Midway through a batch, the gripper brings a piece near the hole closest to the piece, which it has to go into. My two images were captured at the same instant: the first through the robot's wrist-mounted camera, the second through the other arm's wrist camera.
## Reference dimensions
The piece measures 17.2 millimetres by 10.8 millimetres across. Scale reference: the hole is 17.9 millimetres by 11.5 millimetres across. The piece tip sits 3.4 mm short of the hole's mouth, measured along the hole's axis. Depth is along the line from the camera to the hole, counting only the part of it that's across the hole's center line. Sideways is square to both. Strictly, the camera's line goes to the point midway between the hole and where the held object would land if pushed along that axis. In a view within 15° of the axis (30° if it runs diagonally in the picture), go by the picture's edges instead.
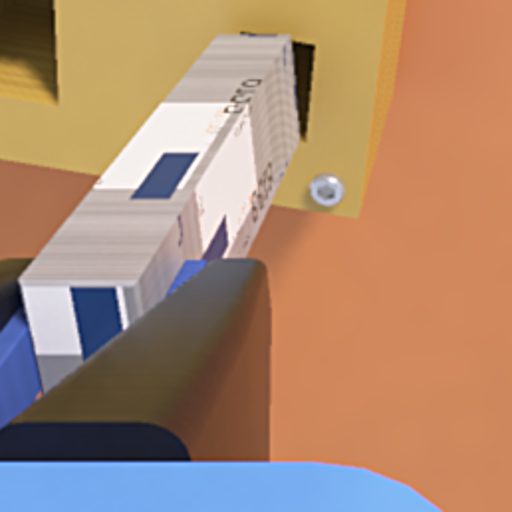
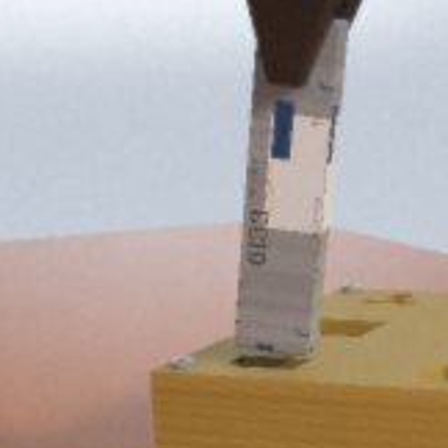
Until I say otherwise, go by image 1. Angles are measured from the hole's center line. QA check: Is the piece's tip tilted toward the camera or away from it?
The tip is tilted 8° away from the camera.
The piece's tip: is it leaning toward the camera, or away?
away
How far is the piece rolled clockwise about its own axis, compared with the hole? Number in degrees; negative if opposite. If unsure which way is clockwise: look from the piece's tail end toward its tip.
-11
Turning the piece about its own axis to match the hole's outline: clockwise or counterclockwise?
clockwise
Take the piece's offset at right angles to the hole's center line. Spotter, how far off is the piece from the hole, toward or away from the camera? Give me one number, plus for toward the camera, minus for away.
+1 mm
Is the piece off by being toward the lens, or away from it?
Toward the lens, 1 mm.
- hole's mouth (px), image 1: (273, 88)
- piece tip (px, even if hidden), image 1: (260, 87)
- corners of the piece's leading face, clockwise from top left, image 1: (221, 36), (288, 36), (297, 136), (233, 136)
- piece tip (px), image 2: (276, 346)
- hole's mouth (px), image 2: (266, 362)
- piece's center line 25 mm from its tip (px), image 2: (285, 235)
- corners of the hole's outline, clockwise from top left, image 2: (221, 365), (242, 355), (312, 359), (292, 369)
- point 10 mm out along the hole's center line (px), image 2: (265, 318)
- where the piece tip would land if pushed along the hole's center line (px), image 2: (276, 361)
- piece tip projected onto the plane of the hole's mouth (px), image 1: (265, 76)
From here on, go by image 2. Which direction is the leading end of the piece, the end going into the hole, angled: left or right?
left
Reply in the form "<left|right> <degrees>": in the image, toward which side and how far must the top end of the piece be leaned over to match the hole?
left 7
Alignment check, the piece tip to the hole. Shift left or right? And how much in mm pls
2 mm left
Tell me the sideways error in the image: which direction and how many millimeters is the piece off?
Right, 2 mm
